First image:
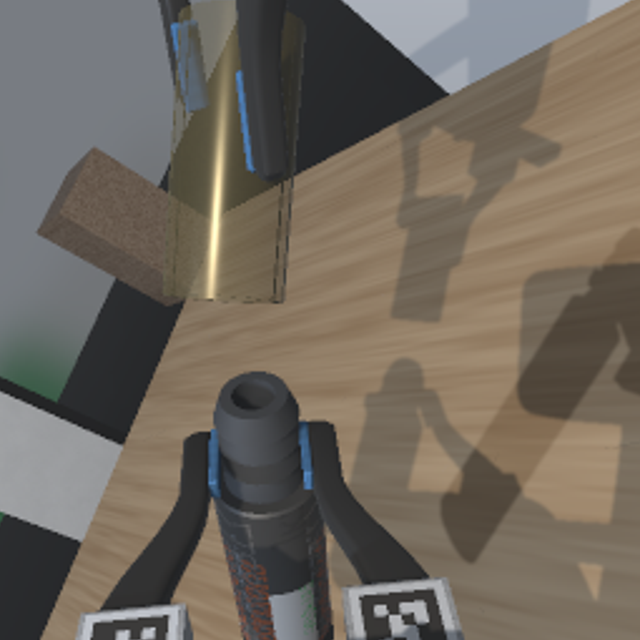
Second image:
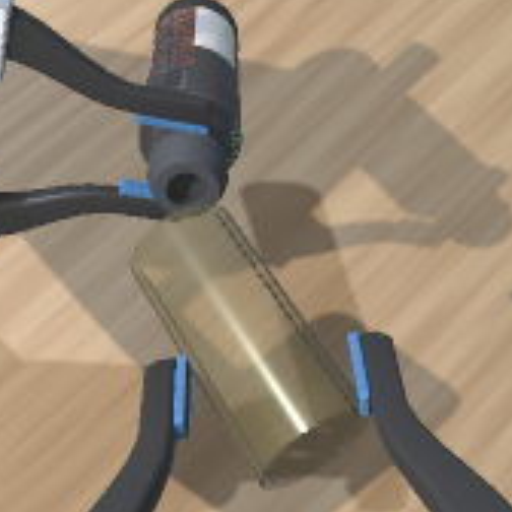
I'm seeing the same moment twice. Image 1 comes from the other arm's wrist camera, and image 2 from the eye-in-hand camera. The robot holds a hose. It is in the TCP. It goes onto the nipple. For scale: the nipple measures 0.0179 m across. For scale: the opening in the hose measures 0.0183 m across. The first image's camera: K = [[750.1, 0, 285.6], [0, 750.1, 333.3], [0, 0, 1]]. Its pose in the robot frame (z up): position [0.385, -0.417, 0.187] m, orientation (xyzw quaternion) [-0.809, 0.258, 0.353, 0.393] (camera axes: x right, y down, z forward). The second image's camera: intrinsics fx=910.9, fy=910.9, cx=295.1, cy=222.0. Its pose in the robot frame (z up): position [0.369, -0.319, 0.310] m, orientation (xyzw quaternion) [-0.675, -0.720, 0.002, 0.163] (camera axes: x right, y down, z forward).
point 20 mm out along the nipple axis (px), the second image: [183, 242]
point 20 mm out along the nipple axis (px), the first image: [241, 315]
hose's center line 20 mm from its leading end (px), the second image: [233, 322]
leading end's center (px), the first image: [223, 298]
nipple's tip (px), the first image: [253, 394]

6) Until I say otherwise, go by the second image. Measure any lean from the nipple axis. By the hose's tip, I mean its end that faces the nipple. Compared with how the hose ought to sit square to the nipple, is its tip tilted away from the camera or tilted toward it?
Toward it
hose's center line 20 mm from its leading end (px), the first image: [231, 185]
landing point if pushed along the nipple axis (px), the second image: [185, 179]

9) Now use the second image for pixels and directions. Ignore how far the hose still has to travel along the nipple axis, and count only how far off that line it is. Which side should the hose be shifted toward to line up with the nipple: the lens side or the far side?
the far side
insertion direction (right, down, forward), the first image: [0.08, 0.78, 0.62]
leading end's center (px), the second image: [181, 244]
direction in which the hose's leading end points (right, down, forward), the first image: [-0.08, 0.99, 0.09]
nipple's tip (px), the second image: [187, 190]
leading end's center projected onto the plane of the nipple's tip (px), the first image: [239, 398]

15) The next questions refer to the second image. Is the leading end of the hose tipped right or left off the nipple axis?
left

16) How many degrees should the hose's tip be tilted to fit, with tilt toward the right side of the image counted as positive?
30.3°
